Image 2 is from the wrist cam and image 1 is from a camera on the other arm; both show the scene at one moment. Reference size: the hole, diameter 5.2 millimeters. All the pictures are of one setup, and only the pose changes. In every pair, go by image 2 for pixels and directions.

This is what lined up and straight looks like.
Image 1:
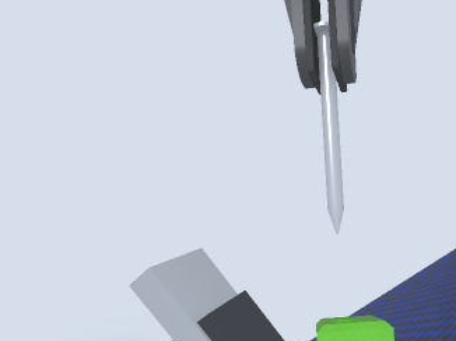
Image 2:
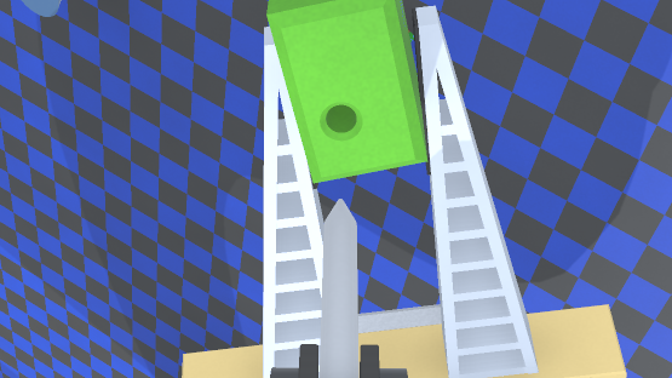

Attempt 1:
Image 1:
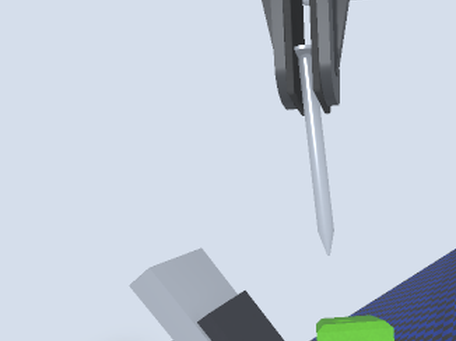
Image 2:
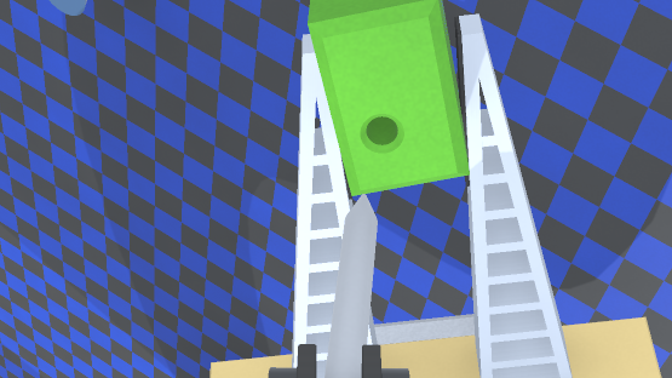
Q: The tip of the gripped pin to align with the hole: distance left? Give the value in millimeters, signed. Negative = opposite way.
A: -3

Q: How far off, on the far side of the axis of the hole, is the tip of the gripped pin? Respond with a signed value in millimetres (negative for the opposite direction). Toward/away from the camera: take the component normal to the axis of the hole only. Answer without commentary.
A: 0

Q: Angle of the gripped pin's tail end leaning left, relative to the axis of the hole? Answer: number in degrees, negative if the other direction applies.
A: 3.0

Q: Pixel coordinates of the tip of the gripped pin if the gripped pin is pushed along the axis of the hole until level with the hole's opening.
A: (364, 134)

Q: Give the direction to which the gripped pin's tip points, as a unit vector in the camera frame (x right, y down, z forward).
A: [0.05, -0.62, 0.78]

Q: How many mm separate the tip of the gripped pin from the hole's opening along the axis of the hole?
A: 19 mm

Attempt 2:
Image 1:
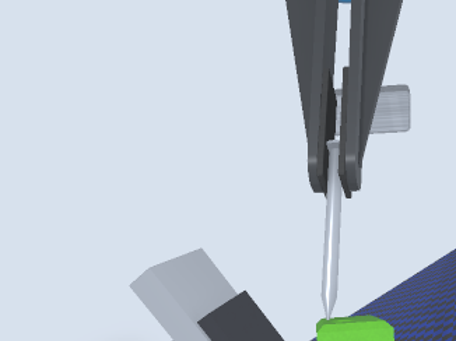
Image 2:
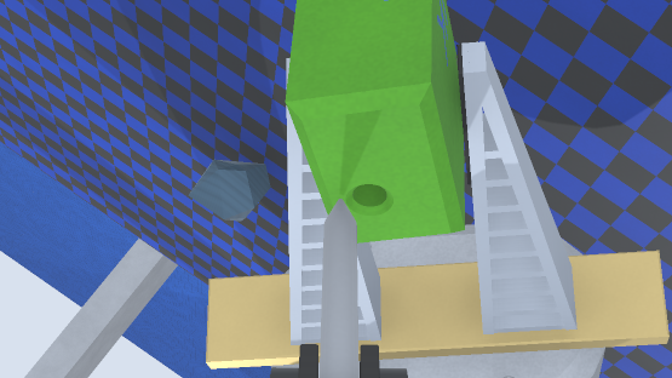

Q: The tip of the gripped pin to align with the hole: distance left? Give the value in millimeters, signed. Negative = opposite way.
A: -4

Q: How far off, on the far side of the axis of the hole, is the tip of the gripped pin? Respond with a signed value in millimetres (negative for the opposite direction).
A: 0

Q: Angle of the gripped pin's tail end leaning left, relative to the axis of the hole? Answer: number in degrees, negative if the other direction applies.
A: -2.1

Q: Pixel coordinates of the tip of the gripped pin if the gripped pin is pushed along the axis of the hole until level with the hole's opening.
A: (340, 198)

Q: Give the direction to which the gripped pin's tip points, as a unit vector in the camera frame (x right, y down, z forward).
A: [-0.02, -0.60, 0.80]

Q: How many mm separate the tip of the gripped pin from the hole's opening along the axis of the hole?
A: 0 mm

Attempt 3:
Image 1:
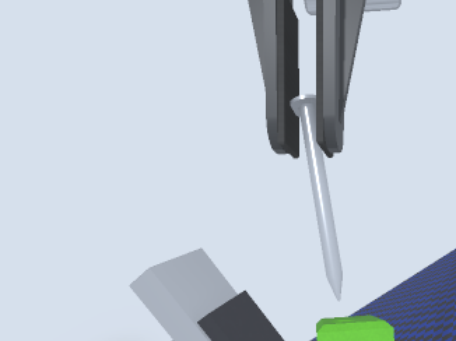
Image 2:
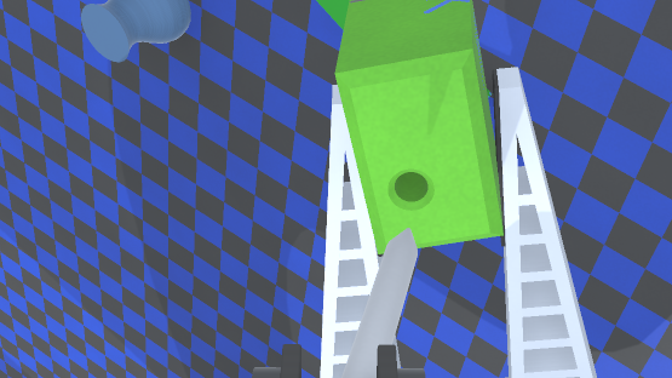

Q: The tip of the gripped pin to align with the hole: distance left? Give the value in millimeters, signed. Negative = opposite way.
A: 0

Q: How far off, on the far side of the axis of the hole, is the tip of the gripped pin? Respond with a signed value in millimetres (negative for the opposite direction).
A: 4

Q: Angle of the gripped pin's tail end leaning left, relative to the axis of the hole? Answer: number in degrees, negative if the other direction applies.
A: 6.7

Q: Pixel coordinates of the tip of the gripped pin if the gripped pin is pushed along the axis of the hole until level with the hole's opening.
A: (409, 210)

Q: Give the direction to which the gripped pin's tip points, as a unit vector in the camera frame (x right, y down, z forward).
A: [0.16, -0.51, 0.85]

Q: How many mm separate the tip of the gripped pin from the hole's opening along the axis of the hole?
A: 6 mm

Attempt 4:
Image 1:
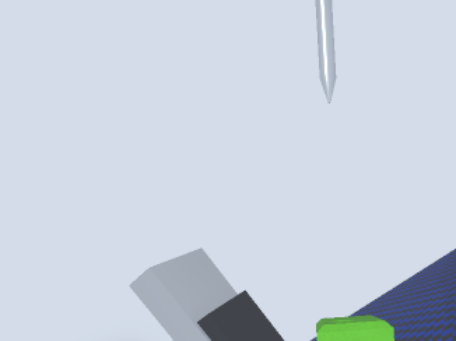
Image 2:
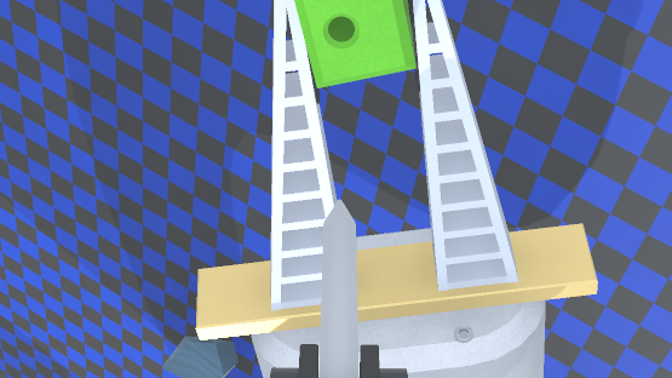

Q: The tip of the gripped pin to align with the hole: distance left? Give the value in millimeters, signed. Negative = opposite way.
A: 0

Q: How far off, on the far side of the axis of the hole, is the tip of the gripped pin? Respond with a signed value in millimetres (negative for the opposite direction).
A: 0

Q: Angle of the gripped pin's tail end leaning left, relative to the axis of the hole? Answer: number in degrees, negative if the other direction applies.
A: -0.2

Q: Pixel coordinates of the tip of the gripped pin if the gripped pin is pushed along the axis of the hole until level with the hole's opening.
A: (341, 32)

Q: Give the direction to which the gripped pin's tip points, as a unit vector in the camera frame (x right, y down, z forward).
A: [-0.02, -0.60, 0.80]

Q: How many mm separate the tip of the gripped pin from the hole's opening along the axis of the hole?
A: 63 mm
